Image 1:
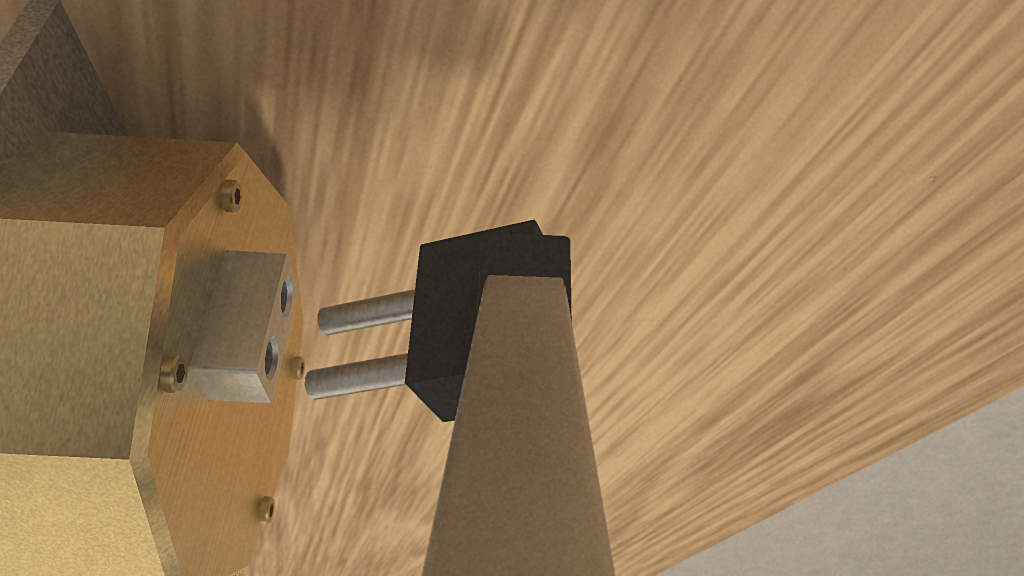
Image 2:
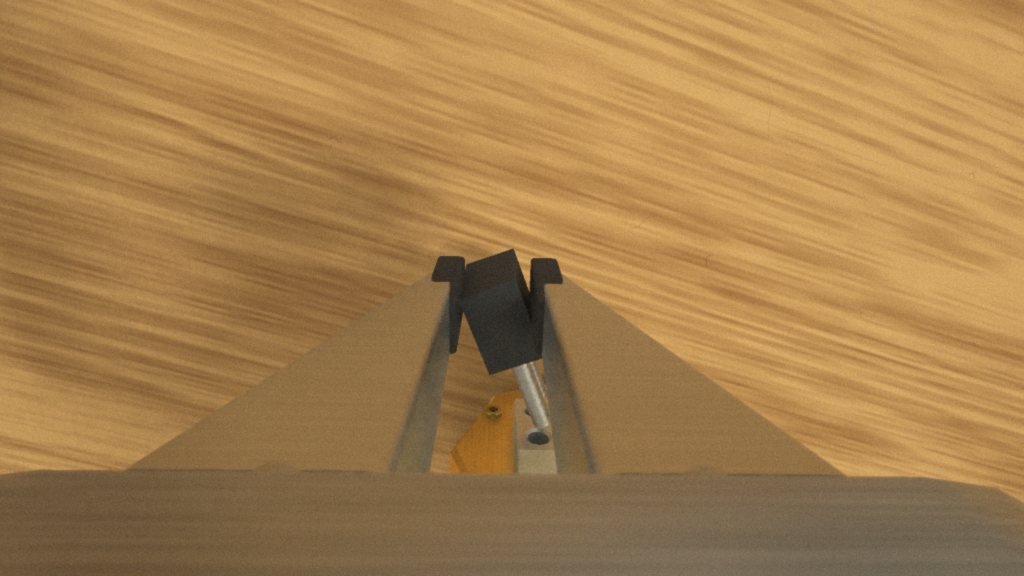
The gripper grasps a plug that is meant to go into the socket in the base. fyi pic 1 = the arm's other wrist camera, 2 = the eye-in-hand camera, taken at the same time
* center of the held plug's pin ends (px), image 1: [319, 352]
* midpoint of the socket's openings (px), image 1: [279, 326]
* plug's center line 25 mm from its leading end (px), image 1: [459, 326]
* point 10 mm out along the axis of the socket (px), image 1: [339, 330]
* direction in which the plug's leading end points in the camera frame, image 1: [-0.94, 0.18, 0.28]
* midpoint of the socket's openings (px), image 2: [536, 422]
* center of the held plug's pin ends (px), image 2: [540, 408]
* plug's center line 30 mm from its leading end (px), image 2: [501, 306]
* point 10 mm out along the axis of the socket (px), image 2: [539, 390]
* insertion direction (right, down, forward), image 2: [-0.06, 0.93, 0.35]
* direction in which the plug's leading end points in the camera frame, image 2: [0.33, 0.89, 0.33]
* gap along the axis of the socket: 7.3 mm
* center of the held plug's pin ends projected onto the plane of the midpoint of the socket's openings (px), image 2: [538, 432]
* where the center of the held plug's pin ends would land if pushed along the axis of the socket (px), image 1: [274, 349]
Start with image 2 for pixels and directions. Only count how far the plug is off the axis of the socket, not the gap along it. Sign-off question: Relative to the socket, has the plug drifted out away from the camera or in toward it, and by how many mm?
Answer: In toward the camera, 4.2 mm
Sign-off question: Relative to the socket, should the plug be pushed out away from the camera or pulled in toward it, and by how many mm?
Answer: Out away from the camera, 4.2 mm
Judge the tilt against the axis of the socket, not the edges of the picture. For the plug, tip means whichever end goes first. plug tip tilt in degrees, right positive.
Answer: 23
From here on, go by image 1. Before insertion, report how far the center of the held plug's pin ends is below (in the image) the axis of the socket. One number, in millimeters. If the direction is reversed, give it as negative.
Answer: 3.8
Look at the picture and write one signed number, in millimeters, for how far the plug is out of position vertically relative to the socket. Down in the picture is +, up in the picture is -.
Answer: +3.8 mm
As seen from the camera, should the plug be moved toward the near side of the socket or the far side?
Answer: far
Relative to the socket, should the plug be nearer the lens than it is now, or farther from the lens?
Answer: Farther
